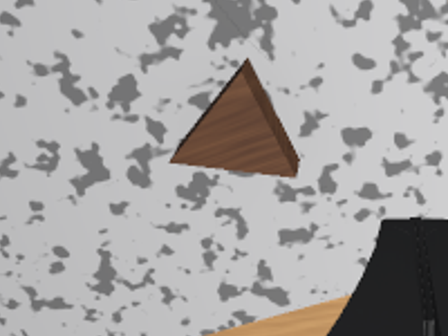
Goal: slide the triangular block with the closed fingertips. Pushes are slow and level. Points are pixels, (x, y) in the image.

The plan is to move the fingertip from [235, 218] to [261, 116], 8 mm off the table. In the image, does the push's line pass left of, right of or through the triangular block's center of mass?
Right of it

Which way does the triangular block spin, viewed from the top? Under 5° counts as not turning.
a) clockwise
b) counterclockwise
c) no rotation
b
